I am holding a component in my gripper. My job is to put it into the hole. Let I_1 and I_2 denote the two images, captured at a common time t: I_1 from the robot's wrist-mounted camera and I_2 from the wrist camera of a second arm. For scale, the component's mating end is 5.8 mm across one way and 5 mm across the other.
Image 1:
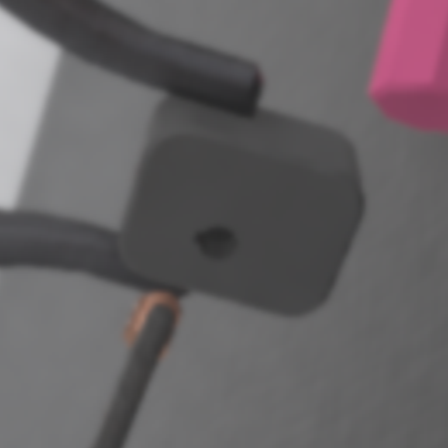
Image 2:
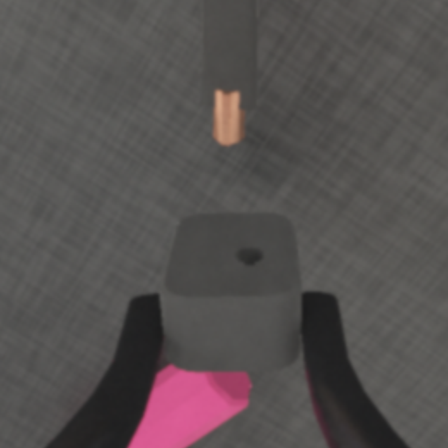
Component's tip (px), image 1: (163, 308)
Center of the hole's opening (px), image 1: (218, 243)
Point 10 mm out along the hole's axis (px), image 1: (216, 276)
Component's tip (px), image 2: (228, 136)
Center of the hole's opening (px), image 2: (249, 255)
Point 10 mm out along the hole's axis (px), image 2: (248, 209)
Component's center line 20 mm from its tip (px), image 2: (230, 17)
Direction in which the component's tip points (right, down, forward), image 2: [-0.03, 0.85, 0.53]
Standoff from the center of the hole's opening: 27.4 mm
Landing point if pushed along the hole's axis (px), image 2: (234, 276)
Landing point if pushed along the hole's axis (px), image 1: (175, 213)
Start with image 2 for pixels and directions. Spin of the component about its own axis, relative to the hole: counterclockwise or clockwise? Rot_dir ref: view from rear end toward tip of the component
Clockwise
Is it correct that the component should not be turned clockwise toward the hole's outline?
Yes
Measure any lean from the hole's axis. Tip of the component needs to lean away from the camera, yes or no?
No
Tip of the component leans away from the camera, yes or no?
Yes
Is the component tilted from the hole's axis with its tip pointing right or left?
Left
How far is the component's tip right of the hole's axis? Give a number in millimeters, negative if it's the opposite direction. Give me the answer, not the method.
-3.0
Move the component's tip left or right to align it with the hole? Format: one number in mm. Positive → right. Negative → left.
3.0
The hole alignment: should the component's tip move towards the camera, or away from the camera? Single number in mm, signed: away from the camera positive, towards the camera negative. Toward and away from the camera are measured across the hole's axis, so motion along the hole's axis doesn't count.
7.3
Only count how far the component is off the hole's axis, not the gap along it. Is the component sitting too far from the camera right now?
No
